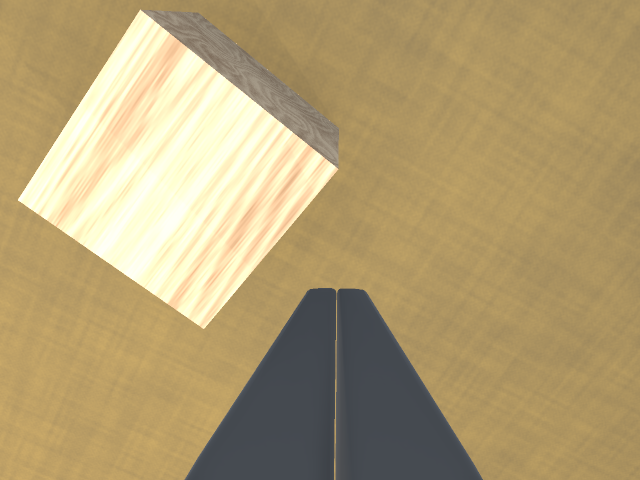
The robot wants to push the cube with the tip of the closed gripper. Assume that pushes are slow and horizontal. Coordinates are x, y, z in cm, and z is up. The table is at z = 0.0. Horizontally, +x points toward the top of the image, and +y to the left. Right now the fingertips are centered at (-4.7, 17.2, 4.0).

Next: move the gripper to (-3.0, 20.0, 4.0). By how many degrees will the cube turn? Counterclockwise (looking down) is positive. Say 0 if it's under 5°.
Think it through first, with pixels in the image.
The push goes from (336, 297) to (203, 221).
In the image, it goes mostly left.
The center of mass is at (200, 159). Projected to the push's height, it's at (182, 178).
The push's line passes below the center of mass.
Pushing left, below the center of mass, turns it clockwise.
Answer: -17
